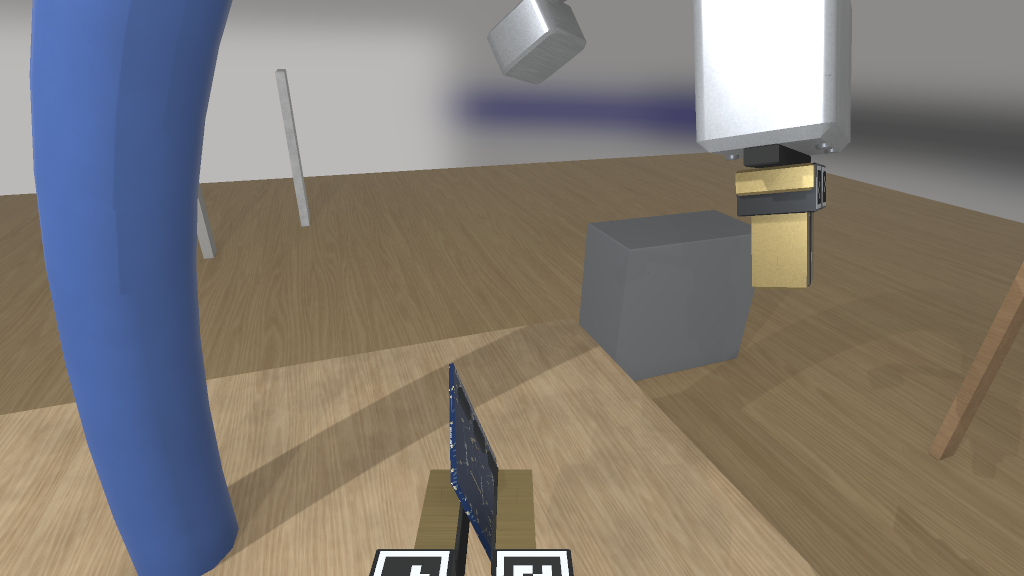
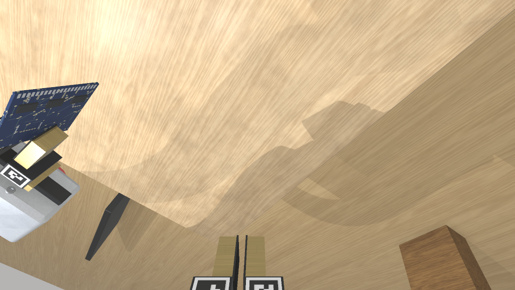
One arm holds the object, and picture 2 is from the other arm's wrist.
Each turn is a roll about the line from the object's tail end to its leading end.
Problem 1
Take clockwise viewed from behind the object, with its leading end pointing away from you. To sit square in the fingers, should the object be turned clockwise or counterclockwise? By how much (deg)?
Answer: clockwise, 18.4°

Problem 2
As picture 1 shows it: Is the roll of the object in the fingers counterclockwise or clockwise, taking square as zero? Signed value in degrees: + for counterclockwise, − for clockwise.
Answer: 18.4
